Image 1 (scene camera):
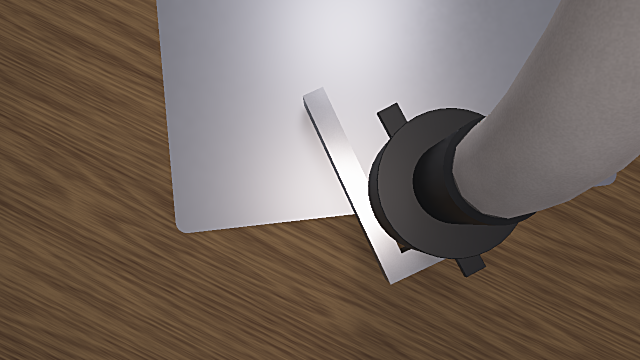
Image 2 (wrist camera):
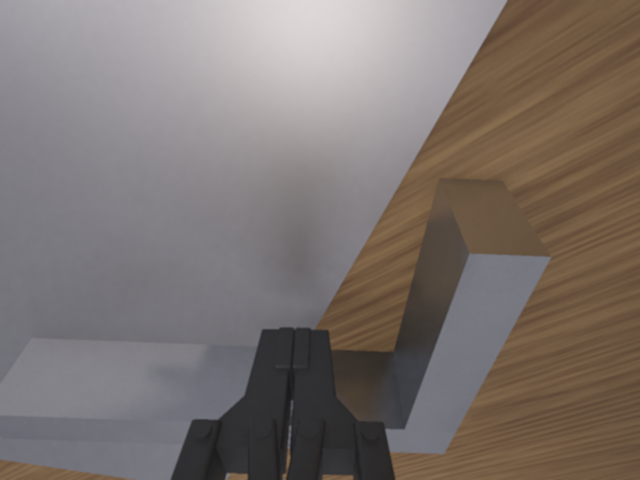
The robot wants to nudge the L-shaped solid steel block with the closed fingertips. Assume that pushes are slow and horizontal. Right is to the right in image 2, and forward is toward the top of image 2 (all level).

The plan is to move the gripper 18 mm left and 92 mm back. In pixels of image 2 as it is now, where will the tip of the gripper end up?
[265, 461]

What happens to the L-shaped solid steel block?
It slides along with almost no turn.
